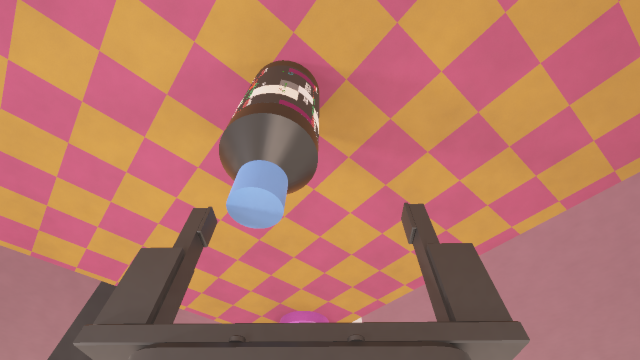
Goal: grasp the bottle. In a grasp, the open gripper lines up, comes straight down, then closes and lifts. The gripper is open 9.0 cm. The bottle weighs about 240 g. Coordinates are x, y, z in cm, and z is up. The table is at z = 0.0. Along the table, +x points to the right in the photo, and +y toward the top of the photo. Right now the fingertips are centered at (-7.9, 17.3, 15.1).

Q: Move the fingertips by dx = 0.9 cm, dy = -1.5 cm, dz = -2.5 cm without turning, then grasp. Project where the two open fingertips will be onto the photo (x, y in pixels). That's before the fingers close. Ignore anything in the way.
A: (249, 202) and (404, 199)

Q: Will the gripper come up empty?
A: Yes.
